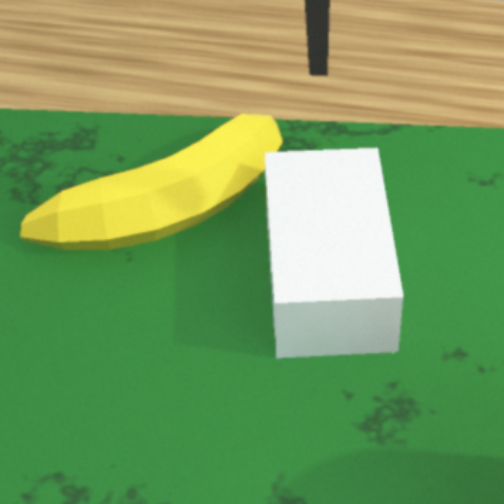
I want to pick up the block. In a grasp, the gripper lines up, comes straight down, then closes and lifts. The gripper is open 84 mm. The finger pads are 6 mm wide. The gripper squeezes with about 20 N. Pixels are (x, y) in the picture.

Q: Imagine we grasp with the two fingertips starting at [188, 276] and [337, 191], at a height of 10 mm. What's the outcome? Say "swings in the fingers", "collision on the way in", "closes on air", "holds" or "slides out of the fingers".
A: collision on the way in
